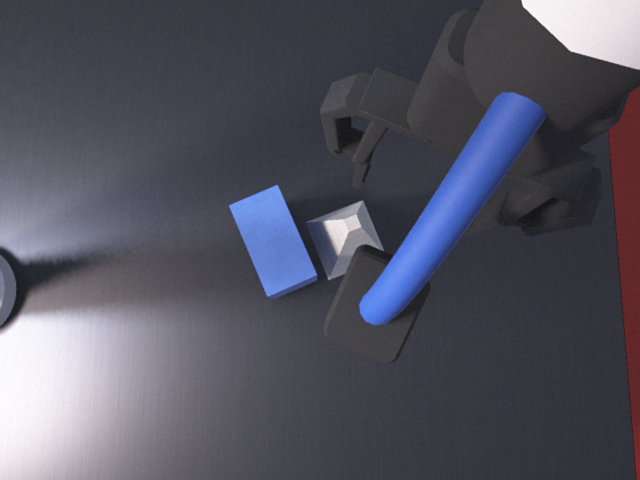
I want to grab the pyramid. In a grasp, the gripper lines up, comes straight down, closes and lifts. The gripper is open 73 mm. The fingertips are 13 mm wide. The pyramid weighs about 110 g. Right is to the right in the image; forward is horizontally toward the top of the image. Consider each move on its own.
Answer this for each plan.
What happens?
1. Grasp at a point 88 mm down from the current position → A finger hits the pyramid on the way in.
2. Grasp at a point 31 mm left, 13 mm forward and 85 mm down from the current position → It slips out as the fingers close.
